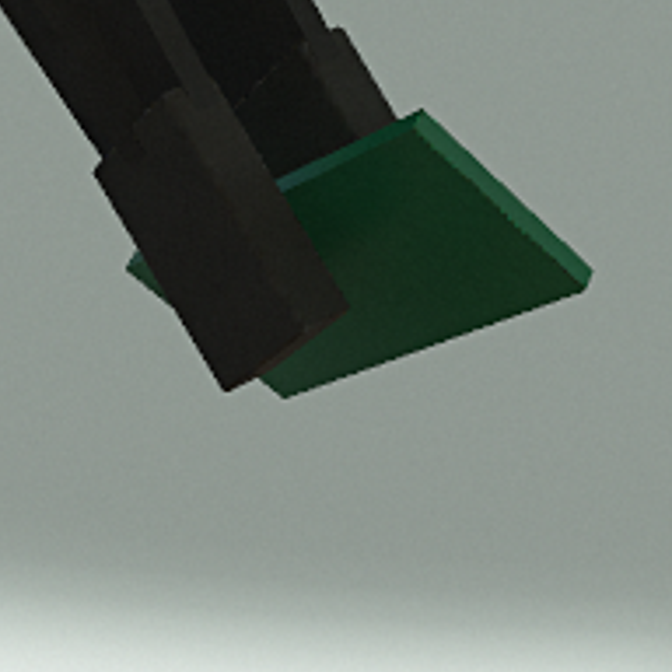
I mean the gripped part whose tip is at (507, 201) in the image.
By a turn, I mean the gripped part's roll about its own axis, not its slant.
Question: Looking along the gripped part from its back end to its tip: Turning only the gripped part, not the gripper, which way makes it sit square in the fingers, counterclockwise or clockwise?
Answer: counterclockwise

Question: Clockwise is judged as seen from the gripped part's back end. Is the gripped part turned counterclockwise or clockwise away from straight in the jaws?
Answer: clockwise
